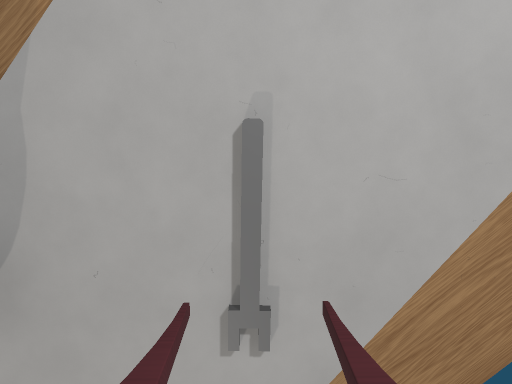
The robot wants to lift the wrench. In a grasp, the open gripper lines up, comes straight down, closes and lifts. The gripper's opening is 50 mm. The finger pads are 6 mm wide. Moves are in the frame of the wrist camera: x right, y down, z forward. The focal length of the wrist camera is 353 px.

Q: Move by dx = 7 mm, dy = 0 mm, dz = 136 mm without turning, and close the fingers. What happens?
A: It's held firmly, and lifts cleanly.

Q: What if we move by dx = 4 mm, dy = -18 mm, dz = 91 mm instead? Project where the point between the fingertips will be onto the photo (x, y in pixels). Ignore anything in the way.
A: (262, 232)

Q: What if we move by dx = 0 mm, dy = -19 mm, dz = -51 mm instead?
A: (258, 299)
